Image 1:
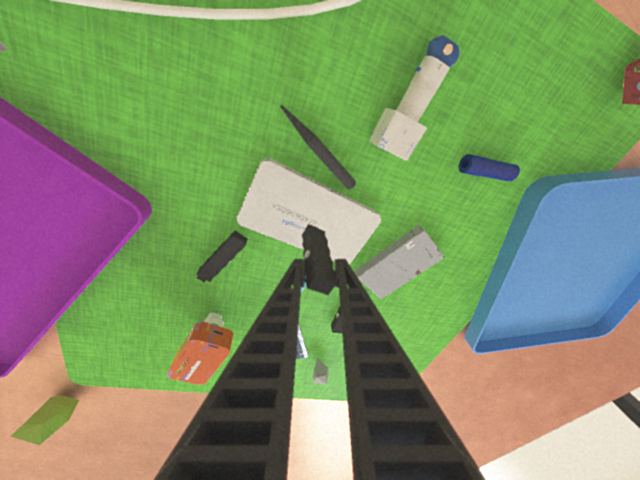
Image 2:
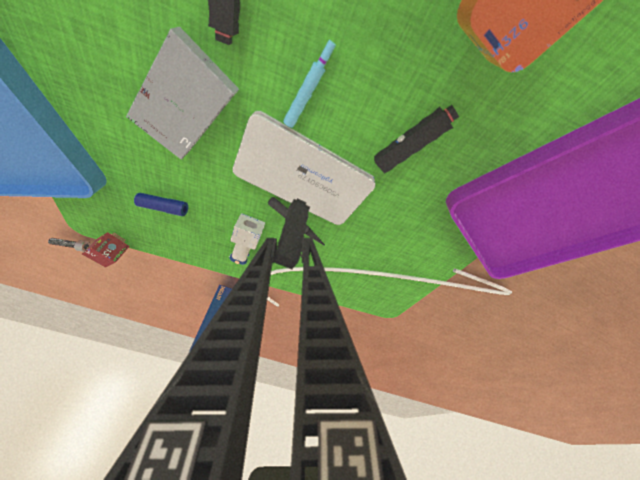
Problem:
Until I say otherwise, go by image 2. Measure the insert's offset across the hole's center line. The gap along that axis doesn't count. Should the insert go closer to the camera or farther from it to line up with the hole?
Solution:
Closer
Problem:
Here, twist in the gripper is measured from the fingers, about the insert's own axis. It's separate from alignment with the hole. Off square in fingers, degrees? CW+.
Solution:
+29°
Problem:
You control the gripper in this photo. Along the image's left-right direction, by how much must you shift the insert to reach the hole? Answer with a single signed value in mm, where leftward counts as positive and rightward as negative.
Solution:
+4.7 mm
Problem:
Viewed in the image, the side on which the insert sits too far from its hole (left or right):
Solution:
Right
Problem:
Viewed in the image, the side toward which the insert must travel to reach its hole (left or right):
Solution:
Left
